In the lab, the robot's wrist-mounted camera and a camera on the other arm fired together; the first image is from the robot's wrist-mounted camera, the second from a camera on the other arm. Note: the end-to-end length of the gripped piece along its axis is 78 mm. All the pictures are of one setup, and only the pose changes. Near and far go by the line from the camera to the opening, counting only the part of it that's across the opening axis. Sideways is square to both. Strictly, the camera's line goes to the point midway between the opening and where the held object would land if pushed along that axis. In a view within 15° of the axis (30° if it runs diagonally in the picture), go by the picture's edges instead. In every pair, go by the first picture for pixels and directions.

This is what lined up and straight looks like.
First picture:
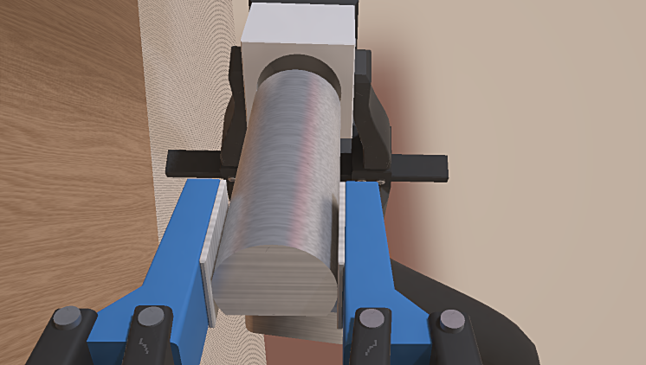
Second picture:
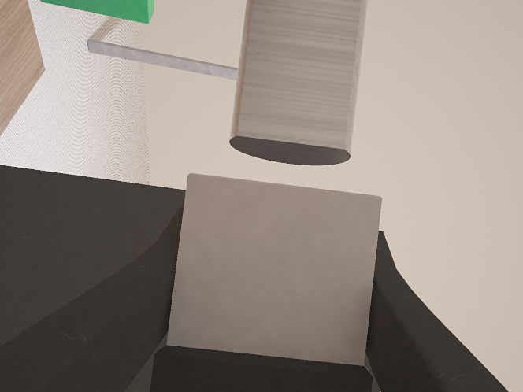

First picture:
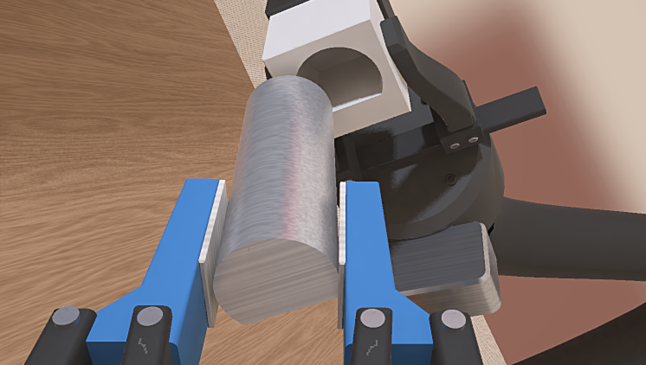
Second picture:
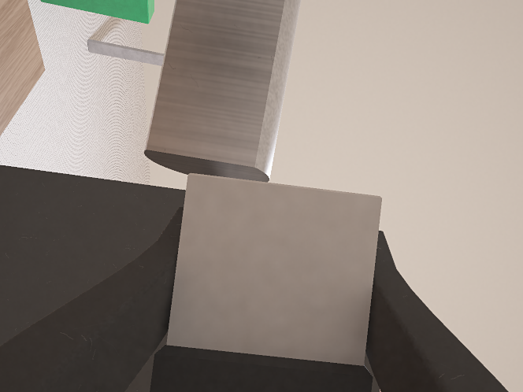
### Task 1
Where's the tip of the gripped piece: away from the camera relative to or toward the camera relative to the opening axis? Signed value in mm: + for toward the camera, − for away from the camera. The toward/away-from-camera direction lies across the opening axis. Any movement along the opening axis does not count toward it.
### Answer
-9.1
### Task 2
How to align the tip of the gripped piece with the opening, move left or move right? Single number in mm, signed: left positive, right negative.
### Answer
-15.2
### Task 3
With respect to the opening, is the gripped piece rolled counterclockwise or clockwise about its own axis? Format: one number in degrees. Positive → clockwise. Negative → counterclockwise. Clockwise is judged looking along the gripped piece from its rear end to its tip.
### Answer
+3
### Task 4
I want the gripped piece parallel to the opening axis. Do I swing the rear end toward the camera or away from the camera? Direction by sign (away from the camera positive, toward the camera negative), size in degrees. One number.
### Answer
+4
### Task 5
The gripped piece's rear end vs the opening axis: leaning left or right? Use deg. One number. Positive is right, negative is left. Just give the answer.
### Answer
+1

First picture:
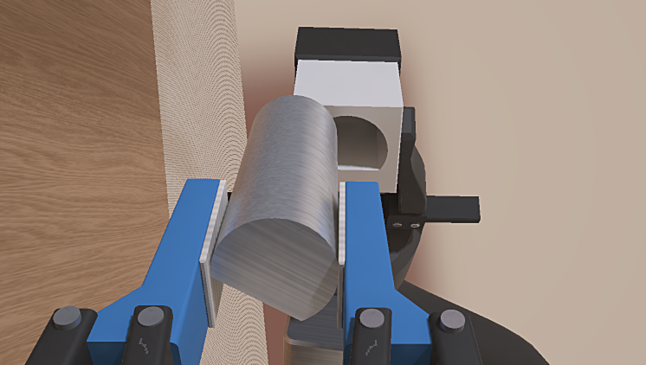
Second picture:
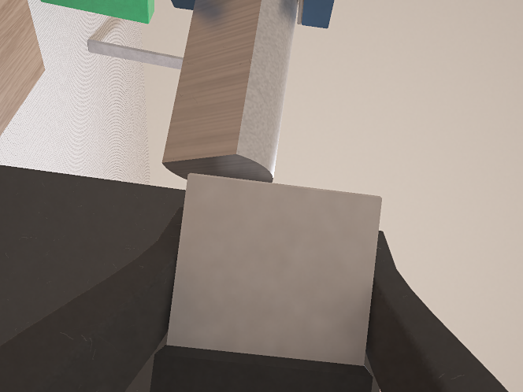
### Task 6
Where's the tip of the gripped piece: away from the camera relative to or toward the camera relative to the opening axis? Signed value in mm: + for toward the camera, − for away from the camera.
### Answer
+8.5
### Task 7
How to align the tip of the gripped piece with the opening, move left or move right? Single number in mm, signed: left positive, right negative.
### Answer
-17.6
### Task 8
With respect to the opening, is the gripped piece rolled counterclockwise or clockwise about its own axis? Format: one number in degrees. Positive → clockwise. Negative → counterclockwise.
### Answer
+32
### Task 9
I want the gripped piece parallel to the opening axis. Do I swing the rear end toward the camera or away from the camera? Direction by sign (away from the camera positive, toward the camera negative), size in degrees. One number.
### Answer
+11
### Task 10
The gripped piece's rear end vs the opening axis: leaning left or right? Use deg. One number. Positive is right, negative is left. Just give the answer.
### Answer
0

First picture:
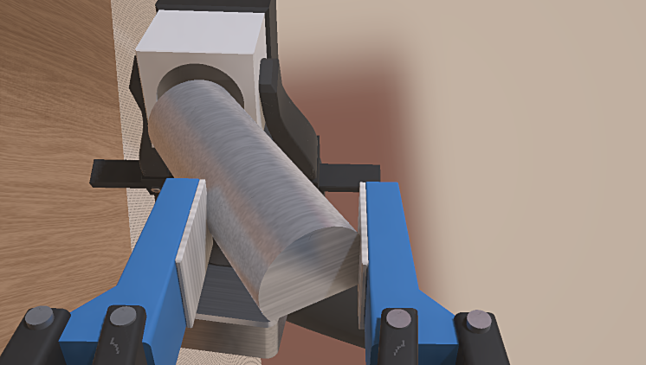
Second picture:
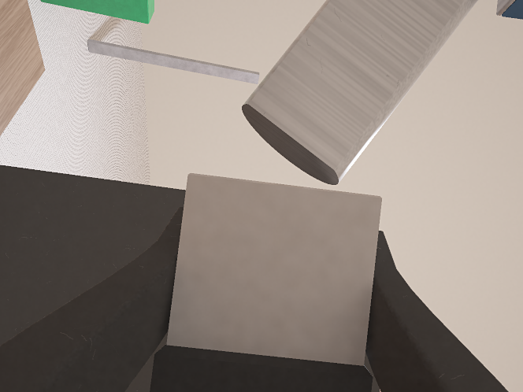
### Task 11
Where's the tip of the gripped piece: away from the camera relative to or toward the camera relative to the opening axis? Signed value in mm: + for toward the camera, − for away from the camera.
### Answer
-0.1
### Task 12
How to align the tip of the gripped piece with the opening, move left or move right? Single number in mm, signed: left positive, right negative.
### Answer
-0.1
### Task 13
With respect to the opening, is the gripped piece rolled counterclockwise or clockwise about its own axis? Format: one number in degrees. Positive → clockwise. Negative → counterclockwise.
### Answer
0
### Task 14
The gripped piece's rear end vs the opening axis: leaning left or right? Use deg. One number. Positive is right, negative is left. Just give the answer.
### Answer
+28

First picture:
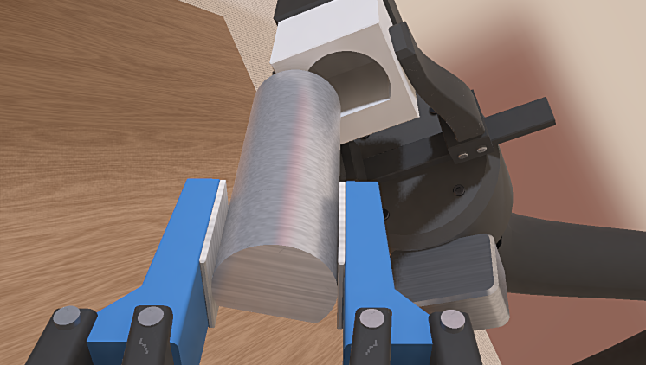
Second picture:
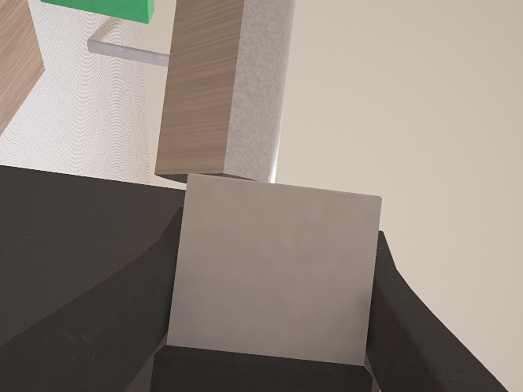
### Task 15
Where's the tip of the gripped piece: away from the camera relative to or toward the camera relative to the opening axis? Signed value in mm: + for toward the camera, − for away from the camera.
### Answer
-6.7
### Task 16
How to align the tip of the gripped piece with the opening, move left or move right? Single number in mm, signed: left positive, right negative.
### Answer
-15.2
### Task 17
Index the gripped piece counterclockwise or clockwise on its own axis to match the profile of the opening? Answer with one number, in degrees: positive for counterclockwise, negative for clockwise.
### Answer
+38
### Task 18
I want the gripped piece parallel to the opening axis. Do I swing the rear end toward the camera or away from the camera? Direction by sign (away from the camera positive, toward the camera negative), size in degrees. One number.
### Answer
0
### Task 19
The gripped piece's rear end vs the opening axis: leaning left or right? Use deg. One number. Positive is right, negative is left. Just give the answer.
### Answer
0

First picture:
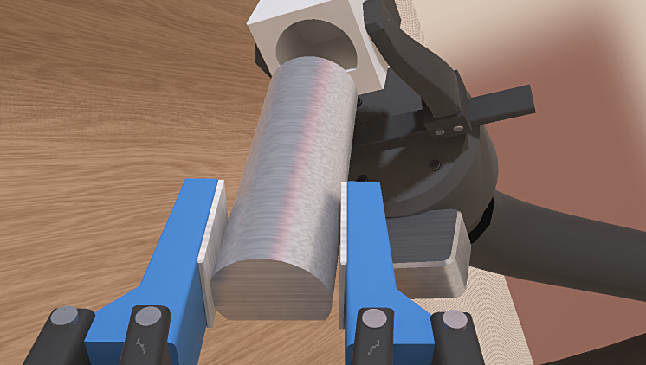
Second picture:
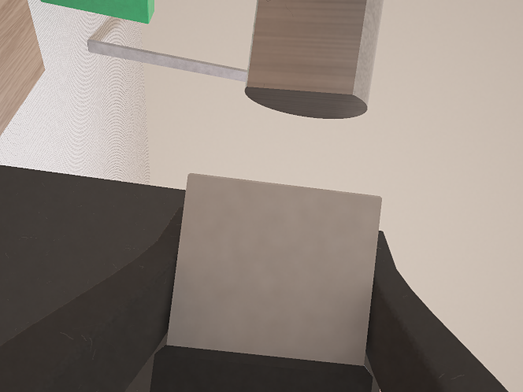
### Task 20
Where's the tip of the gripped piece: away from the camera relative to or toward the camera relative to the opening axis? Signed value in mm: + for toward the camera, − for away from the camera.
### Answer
-0.2
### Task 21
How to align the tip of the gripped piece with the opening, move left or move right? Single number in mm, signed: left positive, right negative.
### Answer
+3.1
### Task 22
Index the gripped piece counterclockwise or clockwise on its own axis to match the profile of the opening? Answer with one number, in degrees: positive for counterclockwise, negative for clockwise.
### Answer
+15
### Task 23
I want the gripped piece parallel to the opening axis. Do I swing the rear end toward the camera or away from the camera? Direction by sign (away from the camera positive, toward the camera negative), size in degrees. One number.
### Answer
-3
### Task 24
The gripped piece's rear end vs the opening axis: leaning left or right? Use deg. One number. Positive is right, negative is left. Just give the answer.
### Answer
+4
